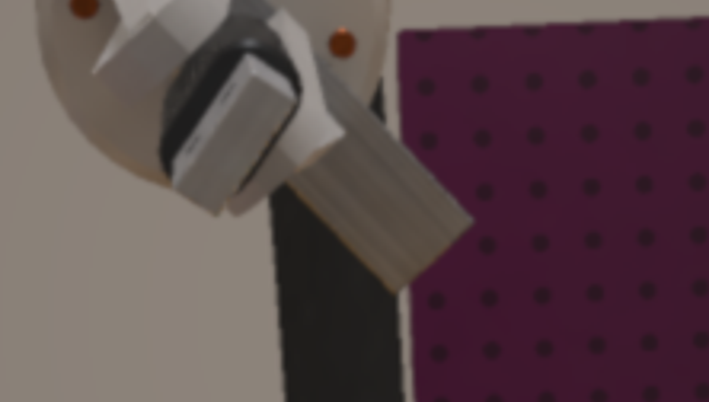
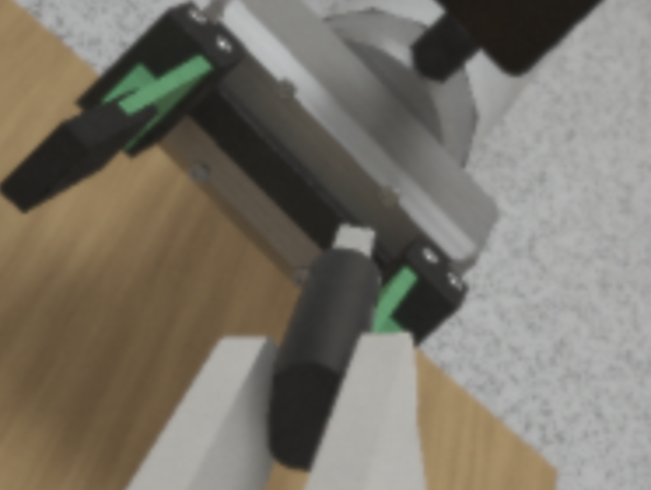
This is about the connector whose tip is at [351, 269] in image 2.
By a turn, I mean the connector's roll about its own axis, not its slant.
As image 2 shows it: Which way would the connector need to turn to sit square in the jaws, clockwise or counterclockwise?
counterclockwise
